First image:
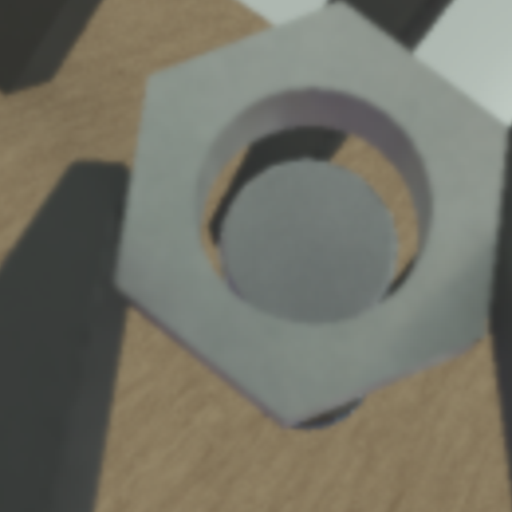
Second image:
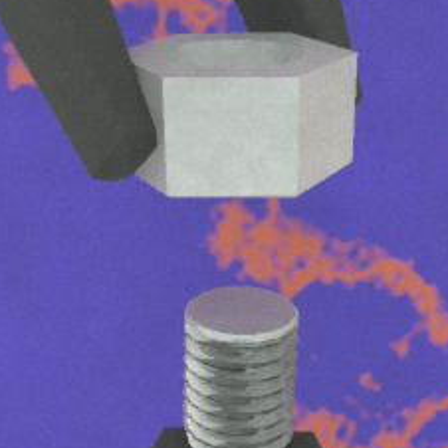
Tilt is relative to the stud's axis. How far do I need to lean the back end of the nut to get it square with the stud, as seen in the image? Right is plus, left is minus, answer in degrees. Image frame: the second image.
2°
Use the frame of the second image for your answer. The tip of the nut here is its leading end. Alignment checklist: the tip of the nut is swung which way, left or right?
right
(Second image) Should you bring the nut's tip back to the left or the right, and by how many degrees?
The left, 2°
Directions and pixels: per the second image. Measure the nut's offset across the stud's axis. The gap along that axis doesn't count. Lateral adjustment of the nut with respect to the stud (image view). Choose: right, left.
Right
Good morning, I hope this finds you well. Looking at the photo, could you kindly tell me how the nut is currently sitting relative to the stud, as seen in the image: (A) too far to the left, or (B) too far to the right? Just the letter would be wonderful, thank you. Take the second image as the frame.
A
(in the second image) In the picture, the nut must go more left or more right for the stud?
More right
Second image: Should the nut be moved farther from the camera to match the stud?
No
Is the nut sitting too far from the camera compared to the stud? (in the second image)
Yes
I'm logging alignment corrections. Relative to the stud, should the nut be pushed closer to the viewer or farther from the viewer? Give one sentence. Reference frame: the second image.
It should be pushed closer to the viewer.
